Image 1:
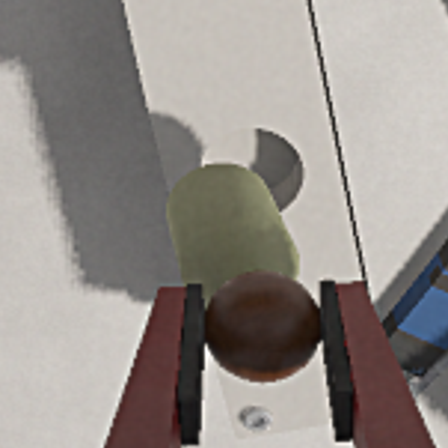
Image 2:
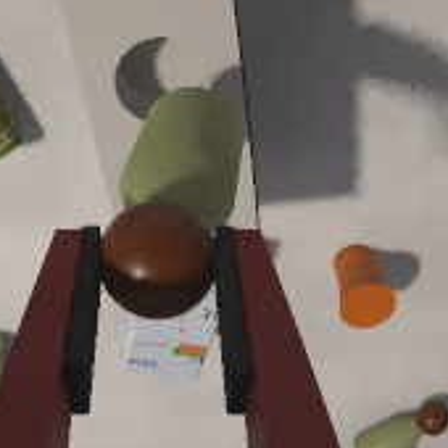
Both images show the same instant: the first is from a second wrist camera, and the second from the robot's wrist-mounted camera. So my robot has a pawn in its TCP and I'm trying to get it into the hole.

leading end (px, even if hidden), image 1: (218, 208)
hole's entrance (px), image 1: (251, 175)
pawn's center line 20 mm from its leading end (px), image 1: (239, 264)
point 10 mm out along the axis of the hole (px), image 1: (253, 197)
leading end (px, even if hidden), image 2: (194, 131)
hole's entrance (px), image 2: (162, 82)
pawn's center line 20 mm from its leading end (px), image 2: (178, 189)
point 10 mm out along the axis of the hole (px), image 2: (162, 103)
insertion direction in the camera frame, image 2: [0.02, -0.67, 0.75]
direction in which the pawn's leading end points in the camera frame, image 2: [0.17, -0.64, 0.75]
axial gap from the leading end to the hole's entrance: 17.6 mm
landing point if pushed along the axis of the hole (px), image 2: (192, 90)
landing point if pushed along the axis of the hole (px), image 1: (219, 167)
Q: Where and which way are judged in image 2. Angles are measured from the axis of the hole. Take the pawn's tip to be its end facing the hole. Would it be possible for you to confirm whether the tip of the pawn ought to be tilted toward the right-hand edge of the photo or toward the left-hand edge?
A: It ought to be tilted toward the left-hand edge.
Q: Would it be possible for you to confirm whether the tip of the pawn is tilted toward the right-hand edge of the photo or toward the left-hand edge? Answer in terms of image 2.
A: It is tilted toward the right-hand edge.
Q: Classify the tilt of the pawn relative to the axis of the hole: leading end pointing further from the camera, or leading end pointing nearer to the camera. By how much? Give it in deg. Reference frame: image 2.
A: 1 deg further
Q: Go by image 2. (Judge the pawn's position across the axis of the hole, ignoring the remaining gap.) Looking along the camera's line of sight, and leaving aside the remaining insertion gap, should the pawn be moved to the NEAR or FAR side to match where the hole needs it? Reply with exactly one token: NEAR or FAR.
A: NEAR
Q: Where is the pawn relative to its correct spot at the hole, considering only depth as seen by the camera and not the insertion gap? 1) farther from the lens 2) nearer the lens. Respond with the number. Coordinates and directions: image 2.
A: 1
